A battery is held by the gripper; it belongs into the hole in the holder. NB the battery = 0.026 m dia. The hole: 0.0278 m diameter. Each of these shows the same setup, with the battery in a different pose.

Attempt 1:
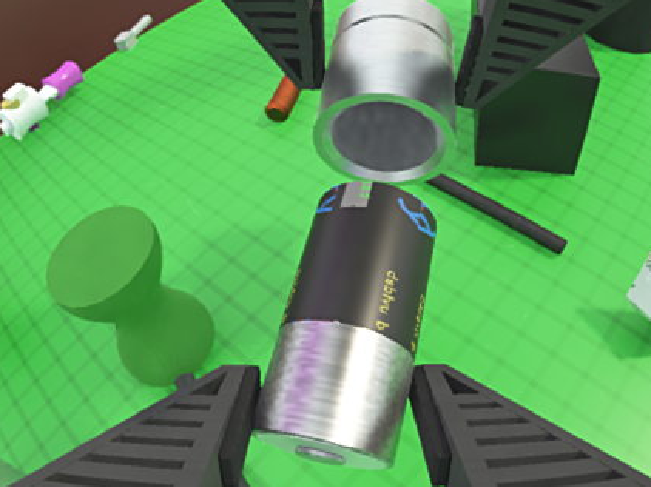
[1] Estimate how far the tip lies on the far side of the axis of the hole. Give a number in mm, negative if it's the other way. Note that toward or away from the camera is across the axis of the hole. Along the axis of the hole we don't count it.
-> -7.6
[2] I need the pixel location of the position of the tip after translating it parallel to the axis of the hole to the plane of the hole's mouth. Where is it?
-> [386, 125]
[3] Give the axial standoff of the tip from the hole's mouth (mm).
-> 27.7

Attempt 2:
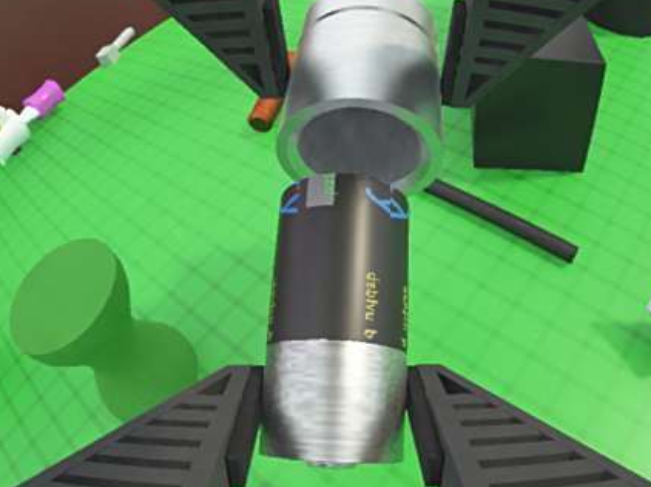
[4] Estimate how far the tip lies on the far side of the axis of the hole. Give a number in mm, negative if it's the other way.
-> -1.6
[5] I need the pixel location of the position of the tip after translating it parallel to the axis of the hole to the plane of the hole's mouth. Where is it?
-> [349, 152]
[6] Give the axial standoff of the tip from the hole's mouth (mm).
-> 13.6

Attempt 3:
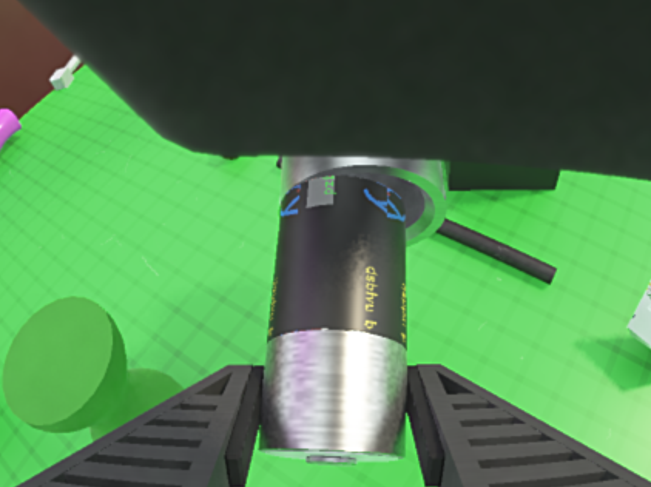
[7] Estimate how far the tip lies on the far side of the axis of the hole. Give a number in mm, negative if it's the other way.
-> -5.0
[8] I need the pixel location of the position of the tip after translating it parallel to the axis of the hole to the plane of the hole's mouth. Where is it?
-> [343, 204]
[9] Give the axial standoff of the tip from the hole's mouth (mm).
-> 1.6

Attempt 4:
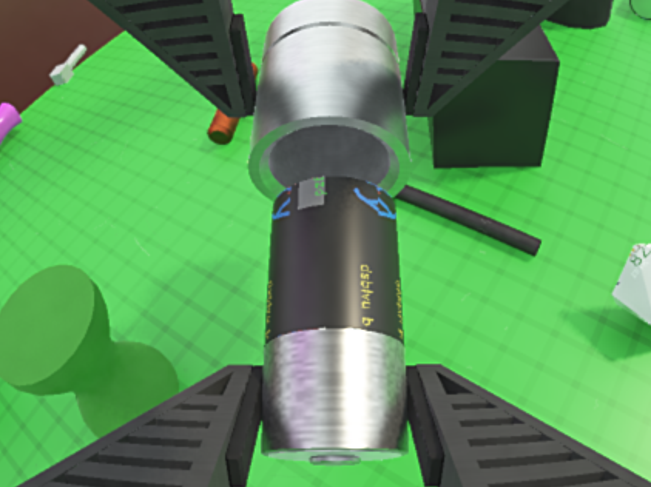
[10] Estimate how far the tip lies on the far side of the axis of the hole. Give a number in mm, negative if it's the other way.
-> -1.8
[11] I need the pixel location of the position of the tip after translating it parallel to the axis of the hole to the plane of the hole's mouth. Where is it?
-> [333, 167]
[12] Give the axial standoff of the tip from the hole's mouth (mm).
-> 11.9

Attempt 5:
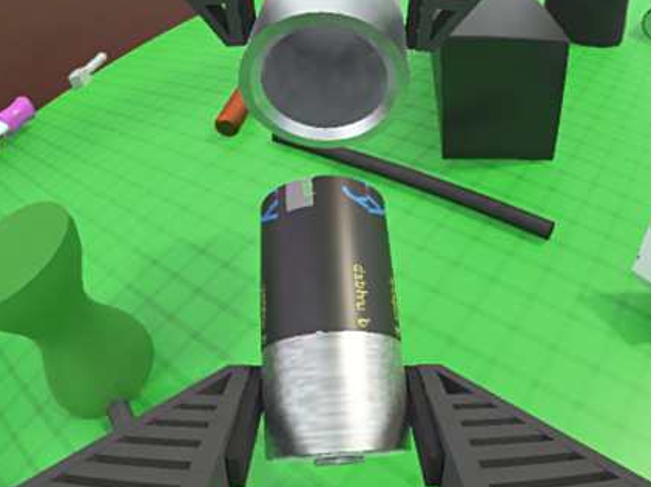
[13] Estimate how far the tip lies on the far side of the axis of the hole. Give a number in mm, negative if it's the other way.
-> 15.3
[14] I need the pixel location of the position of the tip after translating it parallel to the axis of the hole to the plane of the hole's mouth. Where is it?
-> [328, 139]
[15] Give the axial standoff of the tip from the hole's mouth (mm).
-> 22.0

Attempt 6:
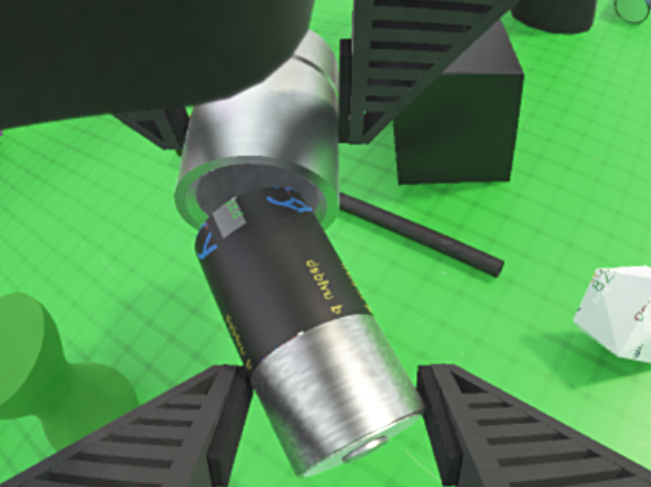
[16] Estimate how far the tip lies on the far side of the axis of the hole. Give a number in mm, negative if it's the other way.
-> -2.5
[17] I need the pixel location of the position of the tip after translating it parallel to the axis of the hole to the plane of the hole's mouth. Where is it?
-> [254, 201]
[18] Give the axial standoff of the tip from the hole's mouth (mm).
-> 7.1

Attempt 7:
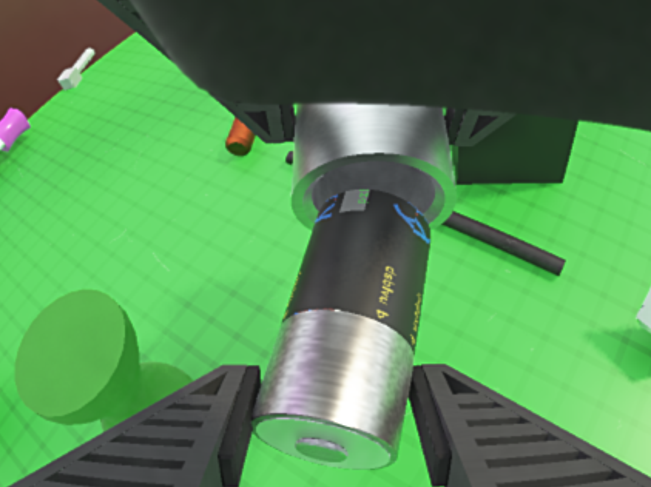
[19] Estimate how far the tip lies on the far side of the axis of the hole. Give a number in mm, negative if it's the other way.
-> 3.1
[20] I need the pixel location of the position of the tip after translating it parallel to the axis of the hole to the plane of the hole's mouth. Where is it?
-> [372, 212]
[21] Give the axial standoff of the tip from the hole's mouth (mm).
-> 5.1

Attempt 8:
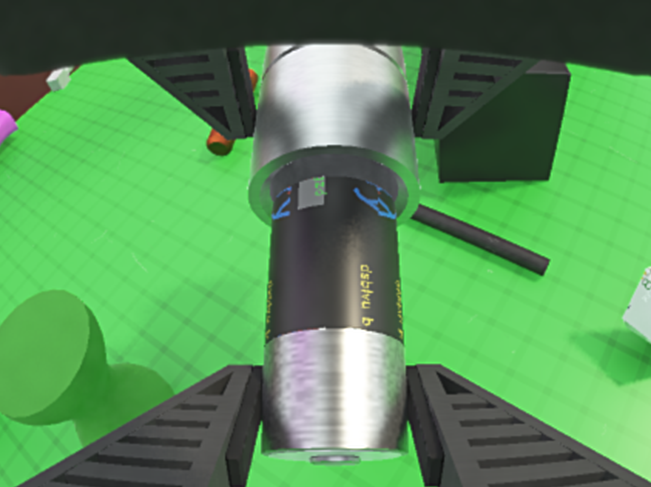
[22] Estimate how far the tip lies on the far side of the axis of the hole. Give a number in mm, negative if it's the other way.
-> 0.0
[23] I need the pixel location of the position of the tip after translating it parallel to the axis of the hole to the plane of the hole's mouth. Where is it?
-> [334, 200]
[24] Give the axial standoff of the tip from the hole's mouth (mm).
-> 2.8
